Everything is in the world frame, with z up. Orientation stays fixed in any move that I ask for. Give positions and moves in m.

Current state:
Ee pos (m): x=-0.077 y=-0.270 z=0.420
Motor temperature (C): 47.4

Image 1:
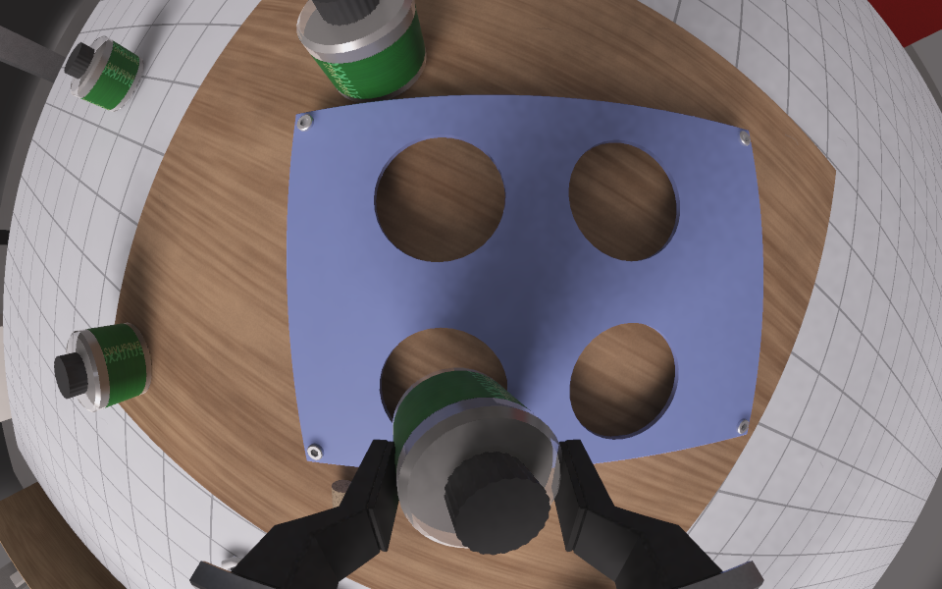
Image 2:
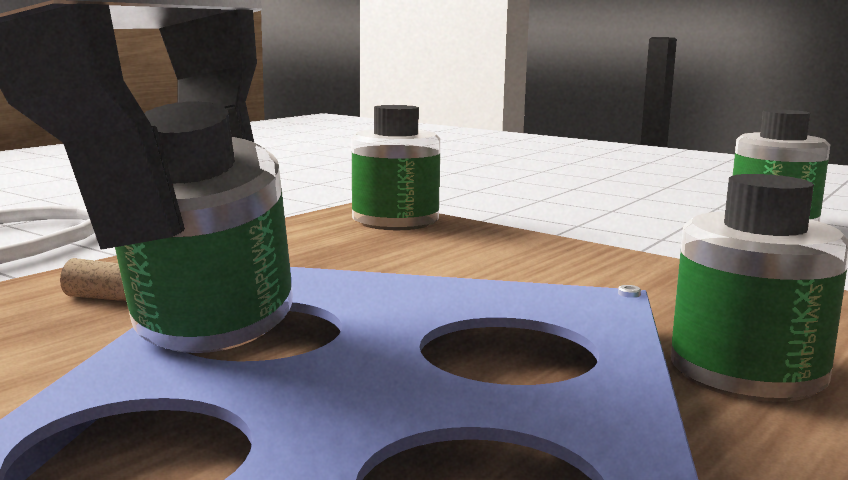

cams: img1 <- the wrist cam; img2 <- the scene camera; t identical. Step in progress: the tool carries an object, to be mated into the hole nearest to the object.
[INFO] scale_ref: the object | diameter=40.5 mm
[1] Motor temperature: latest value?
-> 47.4 C

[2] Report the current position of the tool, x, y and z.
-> x=-0.077 y=-0.270 z=0.420
